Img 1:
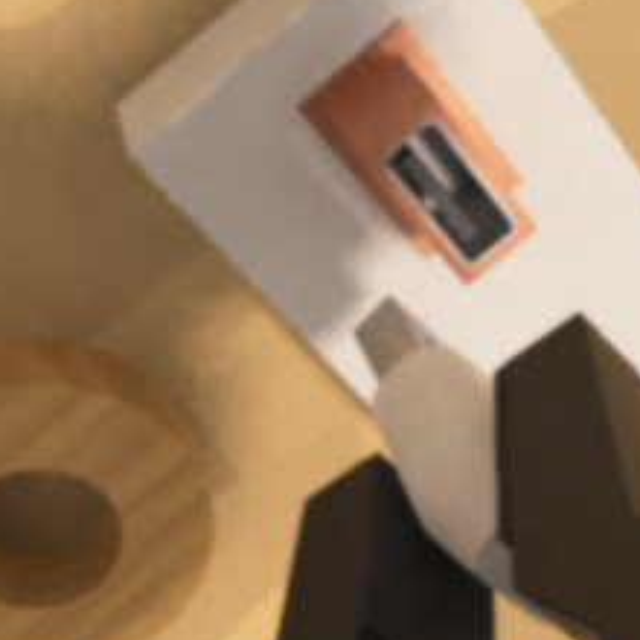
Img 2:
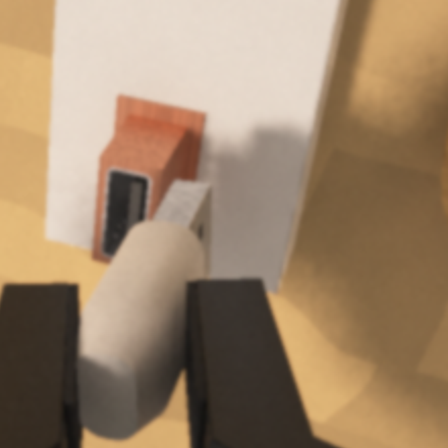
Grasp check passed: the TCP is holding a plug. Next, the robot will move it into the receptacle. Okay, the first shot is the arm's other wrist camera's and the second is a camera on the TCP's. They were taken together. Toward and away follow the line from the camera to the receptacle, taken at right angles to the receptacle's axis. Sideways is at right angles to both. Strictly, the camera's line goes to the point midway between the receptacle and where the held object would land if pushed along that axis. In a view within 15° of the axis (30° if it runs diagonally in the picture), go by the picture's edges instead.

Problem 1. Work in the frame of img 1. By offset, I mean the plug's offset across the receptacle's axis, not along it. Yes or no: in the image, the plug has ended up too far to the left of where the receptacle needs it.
Yes
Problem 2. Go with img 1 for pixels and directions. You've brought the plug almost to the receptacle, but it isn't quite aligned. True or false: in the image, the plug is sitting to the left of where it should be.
True
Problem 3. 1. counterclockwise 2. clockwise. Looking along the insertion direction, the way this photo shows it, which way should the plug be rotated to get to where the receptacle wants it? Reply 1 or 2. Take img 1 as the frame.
2
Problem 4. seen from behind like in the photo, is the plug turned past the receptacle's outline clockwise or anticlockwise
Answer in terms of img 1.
anticlockwise
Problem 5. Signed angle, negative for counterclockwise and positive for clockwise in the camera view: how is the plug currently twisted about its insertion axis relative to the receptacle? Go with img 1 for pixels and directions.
-8°
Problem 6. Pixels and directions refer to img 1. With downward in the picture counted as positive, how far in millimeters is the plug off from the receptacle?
+10.6 mm
